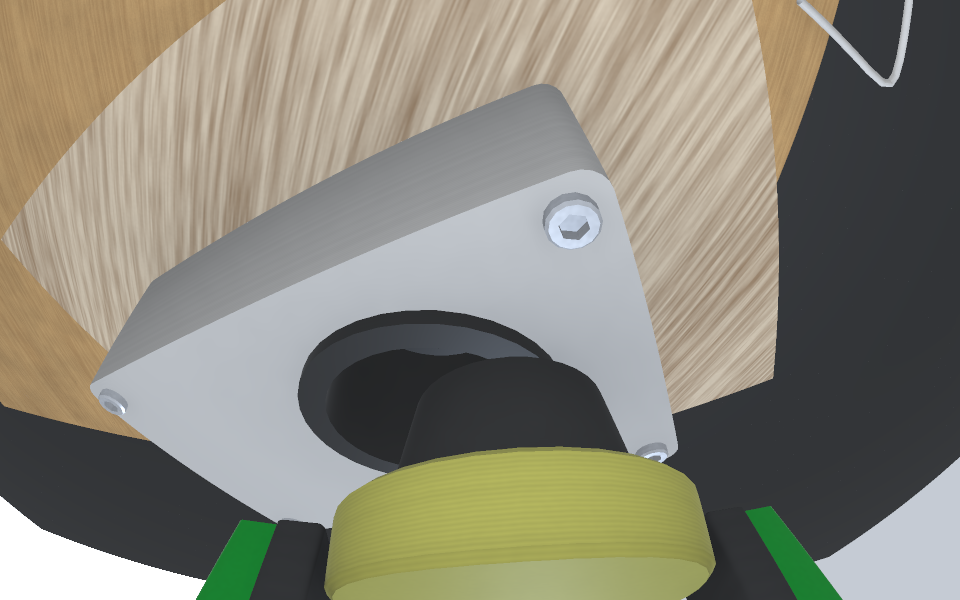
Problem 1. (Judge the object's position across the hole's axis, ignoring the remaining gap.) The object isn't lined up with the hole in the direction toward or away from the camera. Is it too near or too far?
Too near

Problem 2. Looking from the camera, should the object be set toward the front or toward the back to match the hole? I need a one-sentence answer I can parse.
It should be set toward the back.

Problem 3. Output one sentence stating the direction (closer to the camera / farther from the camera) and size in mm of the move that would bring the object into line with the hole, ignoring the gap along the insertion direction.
Move it 3 mm farther from the camera.

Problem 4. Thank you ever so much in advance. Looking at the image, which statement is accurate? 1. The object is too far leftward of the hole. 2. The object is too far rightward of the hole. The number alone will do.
2

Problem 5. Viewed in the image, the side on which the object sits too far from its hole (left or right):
Right

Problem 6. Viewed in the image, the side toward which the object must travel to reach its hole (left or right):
Left
